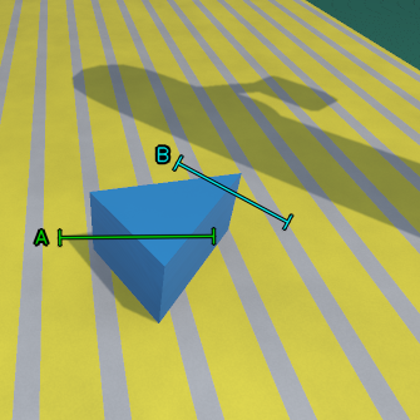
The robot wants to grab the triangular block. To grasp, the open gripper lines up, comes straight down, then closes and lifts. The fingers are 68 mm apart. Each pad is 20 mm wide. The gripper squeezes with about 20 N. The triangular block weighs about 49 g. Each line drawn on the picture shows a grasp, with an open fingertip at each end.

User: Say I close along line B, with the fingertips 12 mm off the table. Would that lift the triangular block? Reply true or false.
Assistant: false
